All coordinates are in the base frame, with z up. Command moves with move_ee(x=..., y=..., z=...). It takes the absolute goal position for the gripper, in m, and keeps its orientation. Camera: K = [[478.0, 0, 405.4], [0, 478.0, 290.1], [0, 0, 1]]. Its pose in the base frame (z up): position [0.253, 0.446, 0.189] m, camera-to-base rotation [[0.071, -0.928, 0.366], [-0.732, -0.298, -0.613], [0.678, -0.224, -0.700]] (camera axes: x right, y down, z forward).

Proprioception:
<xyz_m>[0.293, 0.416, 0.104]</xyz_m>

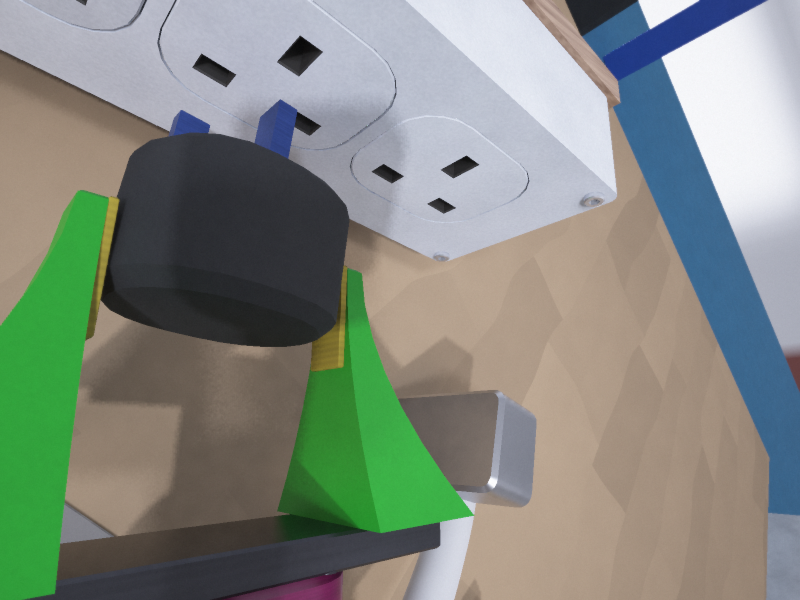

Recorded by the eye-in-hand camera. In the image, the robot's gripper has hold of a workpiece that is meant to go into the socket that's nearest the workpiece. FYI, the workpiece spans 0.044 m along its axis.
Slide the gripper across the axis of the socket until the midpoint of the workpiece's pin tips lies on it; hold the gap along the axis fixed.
move_ee(x=0.293, y=0.416, z=0.109)
